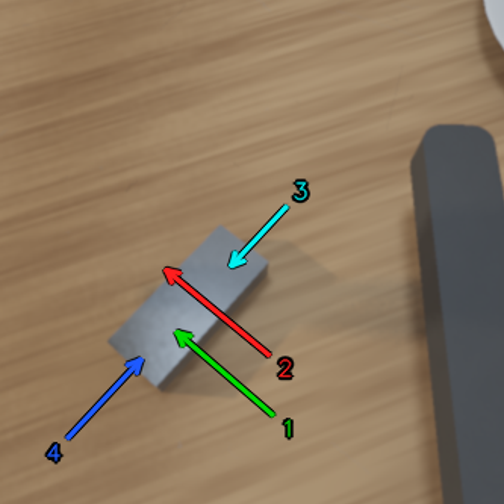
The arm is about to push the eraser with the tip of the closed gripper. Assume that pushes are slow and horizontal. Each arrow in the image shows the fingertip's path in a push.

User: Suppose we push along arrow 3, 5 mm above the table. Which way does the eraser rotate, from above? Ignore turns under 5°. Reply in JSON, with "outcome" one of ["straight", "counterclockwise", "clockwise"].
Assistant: {"outcome": "straight"}
